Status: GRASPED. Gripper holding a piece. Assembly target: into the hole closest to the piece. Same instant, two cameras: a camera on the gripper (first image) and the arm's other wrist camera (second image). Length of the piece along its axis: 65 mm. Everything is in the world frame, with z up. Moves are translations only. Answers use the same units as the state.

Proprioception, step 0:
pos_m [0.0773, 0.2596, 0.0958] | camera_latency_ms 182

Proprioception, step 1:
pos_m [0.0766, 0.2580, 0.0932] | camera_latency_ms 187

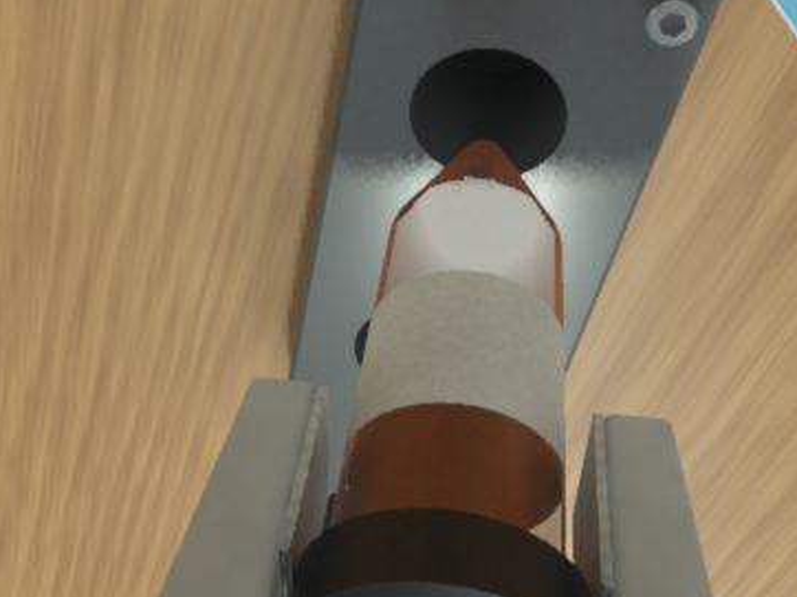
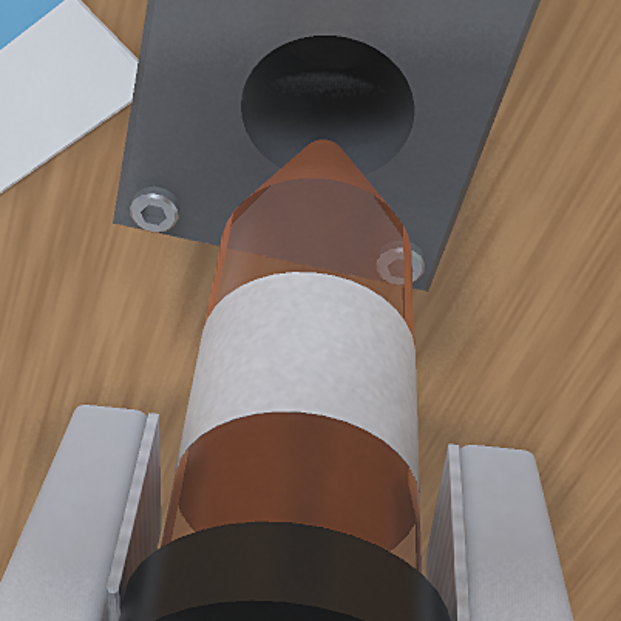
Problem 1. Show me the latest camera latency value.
187 ms
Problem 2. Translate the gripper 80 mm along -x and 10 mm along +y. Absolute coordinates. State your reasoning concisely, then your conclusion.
Now at [0.0766, 0.2580, 0.0932]
Move by [-0.0800, 0.0100, 0.0000]
x: 0.0766 - 0.0800 = -0.0034
y: 0.2580 + 0.0100 = 0.2680
z: 0.0932 + 0.0000 = 0.0932
=> [-0.0034, 0.2680, 0.0932]
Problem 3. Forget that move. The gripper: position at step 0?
[0.0773, 0.2596, 0.0958]
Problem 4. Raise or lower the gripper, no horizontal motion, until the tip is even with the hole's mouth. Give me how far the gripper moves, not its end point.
[0.0000, 0.0000, -0.0094]
